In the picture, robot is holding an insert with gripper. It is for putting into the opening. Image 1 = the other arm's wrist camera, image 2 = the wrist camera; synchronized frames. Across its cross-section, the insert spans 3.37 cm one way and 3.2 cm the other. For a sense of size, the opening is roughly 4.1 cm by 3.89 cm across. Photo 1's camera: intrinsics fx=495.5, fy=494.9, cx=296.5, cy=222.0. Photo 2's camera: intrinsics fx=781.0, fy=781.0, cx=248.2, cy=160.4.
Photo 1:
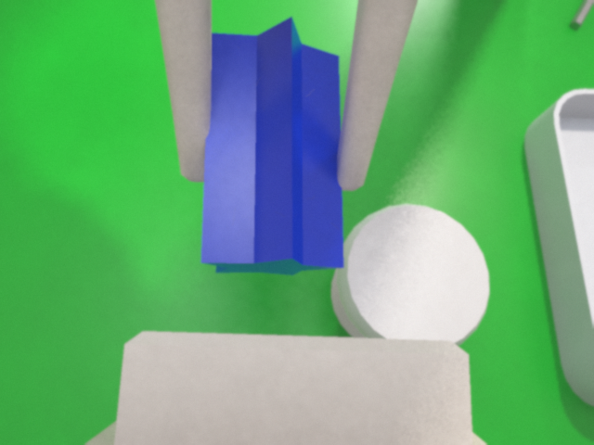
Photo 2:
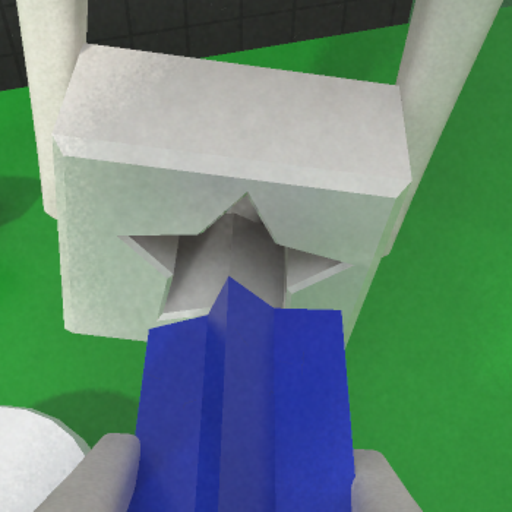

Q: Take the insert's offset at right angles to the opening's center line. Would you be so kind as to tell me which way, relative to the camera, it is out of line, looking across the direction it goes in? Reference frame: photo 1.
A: Toward the camera

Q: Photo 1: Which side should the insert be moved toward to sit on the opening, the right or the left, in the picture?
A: right

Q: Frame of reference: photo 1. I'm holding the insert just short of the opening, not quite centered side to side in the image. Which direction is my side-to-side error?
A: Leftward.

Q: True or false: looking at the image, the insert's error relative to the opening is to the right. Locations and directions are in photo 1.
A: False

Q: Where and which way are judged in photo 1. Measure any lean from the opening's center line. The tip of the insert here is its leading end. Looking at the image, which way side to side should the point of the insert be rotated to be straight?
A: Left
